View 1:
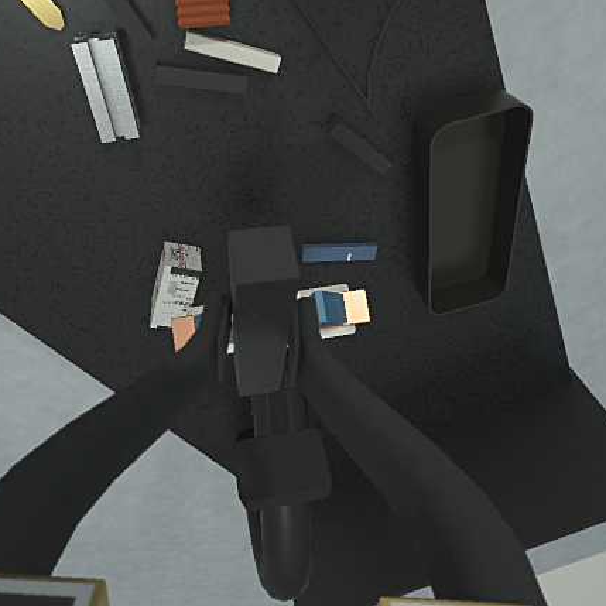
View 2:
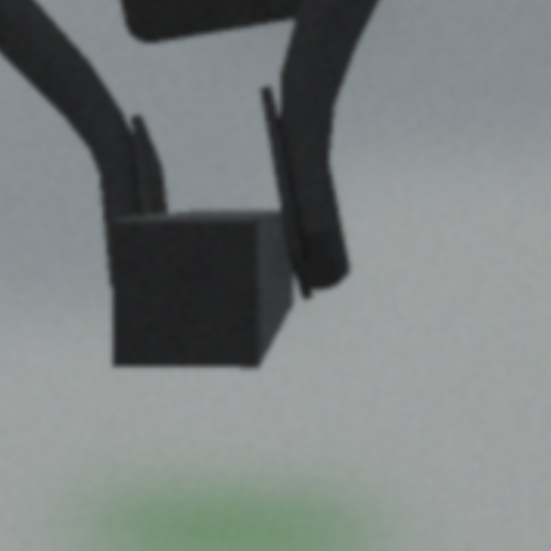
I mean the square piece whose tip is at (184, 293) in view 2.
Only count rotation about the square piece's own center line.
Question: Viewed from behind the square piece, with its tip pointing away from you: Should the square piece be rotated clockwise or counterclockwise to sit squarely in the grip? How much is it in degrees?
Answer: 12° clockwise
